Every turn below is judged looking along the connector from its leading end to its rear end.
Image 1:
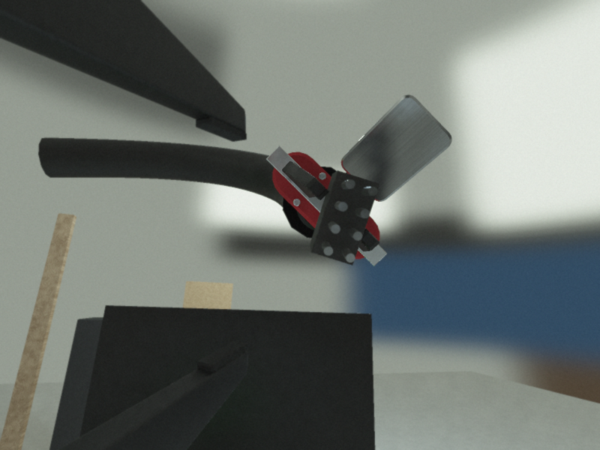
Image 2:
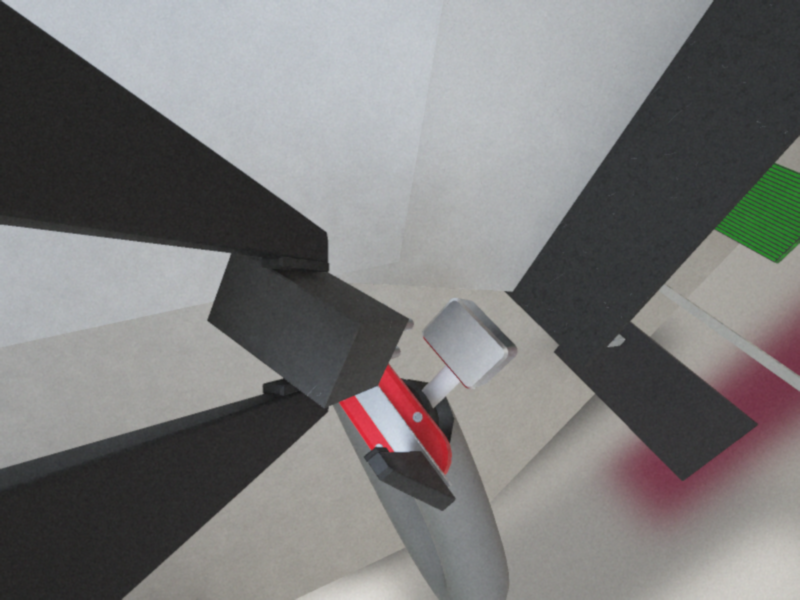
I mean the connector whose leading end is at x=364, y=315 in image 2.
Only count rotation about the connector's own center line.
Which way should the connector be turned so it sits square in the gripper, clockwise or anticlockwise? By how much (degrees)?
27° clockwise
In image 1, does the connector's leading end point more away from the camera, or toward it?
Toward
